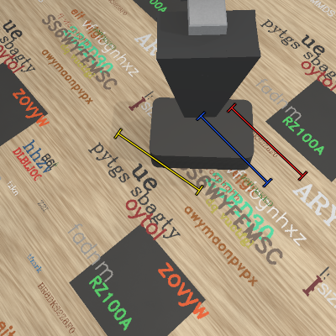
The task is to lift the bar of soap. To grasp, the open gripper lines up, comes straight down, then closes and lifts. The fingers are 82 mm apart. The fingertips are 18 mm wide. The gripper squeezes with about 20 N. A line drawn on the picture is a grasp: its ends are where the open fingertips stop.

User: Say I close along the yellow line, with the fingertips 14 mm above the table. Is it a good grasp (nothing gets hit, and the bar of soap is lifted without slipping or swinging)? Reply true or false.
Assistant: false
